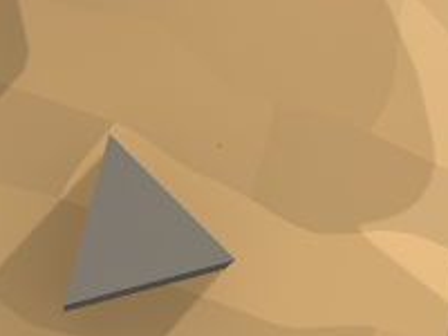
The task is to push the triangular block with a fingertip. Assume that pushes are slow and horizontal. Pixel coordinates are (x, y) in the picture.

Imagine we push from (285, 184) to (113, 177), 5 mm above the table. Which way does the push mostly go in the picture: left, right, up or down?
left

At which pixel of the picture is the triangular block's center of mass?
(133, 238)

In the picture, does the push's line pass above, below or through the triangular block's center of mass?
Above it

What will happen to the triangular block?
It slides, and turns counterclockwise by about 20° (seen from above).
